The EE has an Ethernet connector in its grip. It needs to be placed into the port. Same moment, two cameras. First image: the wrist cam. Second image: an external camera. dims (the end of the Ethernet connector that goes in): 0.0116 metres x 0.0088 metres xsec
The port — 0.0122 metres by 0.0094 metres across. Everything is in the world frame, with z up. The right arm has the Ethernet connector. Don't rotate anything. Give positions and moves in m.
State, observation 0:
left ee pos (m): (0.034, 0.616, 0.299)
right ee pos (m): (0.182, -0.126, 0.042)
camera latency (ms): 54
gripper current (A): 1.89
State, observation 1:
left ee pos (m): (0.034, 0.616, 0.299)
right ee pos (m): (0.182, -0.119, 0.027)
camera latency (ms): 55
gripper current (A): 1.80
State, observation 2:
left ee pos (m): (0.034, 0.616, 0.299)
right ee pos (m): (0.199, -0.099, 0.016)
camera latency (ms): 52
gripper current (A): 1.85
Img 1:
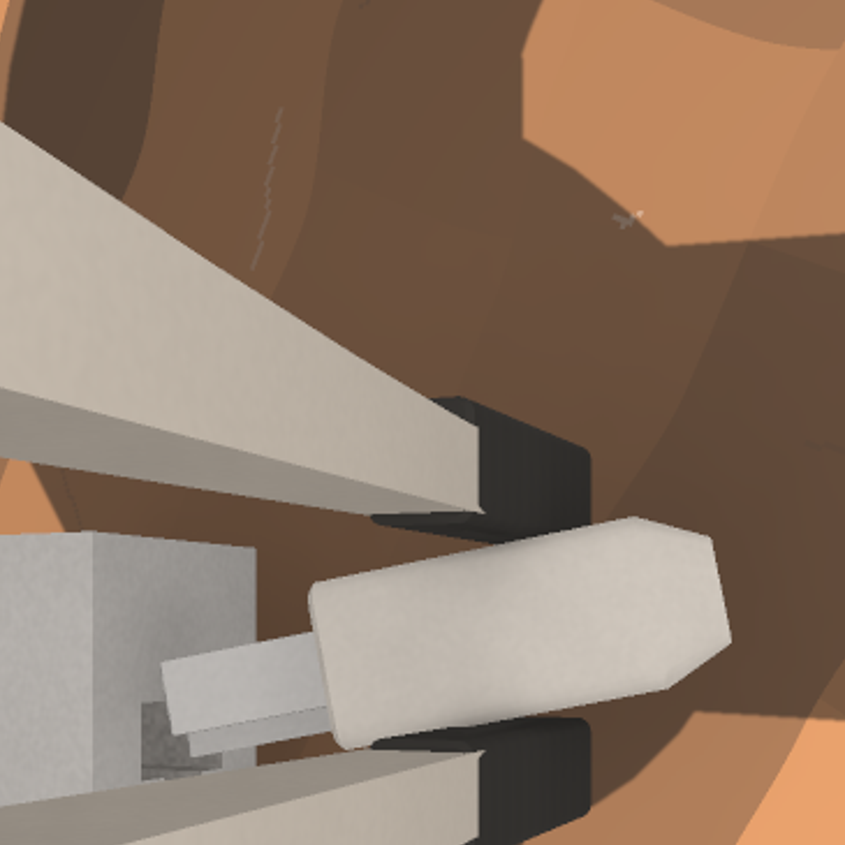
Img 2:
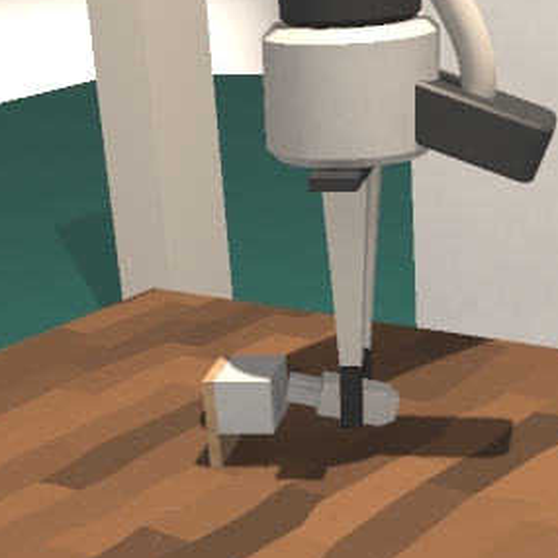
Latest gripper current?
1.85 A
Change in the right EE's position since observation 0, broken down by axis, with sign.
(0.017, 0.027, -0.026)
